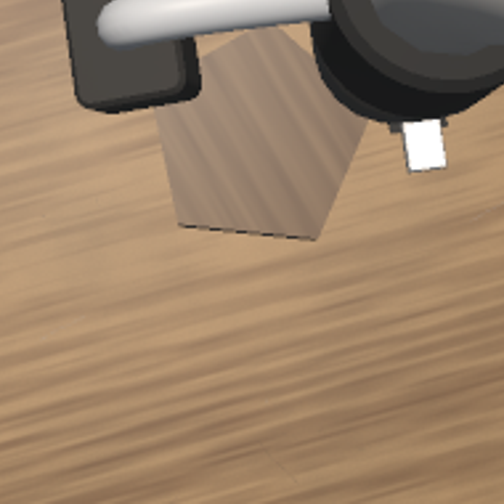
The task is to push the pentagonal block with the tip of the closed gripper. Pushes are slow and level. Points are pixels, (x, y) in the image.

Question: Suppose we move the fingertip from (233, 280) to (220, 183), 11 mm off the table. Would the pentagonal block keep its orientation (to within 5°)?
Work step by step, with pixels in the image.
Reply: In the image, it goes mostly up.
The center of mass is at (256, 138).
The push's line passes left of the center of mass.
Pushing up, left of the center of mass, turns it clockwise.
Answer: No.
